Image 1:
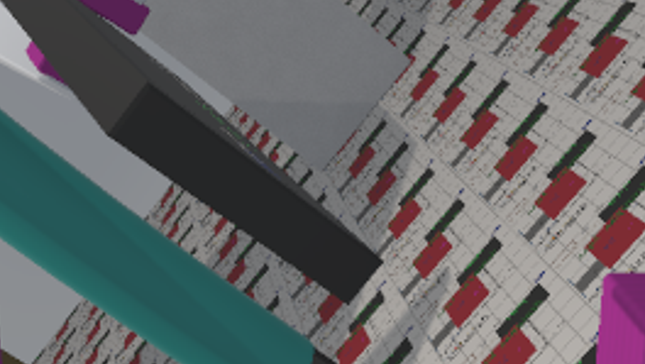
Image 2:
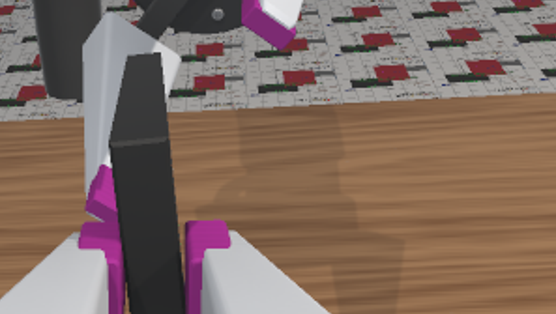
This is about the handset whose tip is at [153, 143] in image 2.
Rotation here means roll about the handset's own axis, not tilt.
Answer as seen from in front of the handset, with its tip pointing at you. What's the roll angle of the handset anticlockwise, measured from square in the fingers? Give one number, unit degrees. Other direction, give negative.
-5
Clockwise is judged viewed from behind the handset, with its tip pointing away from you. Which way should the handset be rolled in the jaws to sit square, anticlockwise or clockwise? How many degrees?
5° clockwise
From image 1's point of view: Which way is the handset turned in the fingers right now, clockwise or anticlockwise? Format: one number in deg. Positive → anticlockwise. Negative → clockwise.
-5
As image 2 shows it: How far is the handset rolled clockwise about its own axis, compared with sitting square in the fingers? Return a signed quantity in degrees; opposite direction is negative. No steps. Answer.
-5
